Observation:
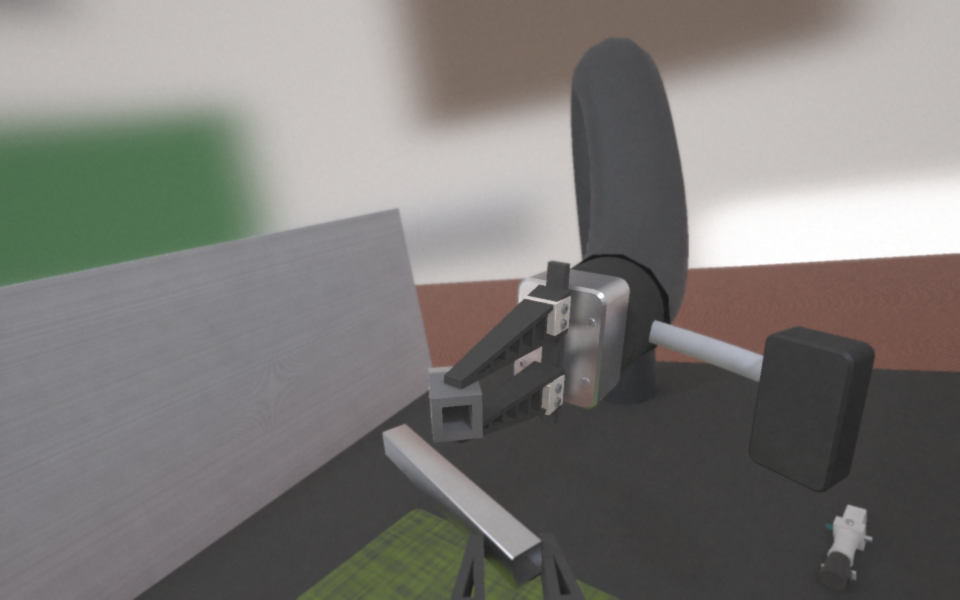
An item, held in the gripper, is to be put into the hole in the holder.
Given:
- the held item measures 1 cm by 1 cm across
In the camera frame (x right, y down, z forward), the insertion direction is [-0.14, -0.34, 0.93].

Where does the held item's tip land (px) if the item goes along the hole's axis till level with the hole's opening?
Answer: (396, 435)
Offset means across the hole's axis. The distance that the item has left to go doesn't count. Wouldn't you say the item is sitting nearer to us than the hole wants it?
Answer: No
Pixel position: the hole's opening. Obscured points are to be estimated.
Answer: (457, 418)
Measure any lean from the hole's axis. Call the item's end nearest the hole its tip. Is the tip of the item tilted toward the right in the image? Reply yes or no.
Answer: no
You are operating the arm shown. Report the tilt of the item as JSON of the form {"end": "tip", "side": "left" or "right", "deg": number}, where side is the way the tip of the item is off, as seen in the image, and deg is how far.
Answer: {"end": "tip", "side": "left", "deg": 25}
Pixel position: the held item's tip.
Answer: (396, 439)
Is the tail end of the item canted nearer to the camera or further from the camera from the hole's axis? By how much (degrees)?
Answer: 7° nearer
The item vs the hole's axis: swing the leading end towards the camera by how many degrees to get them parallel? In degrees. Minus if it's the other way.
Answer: 7
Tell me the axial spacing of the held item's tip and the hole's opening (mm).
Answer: 3
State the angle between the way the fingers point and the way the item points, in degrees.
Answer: 34
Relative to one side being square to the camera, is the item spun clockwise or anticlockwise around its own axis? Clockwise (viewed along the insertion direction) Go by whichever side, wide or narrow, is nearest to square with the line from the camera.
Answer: Clockwise
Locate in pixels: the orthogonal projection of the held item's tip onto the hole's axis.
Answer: (458, 422)
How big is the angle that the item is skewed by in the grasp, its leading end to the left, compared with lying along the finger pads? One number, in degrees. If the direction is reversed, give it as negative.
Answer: 32
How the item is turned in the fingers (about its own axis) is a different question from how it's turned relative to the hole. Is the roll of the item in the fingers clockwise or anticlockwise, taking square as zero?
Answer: Anticlockwise
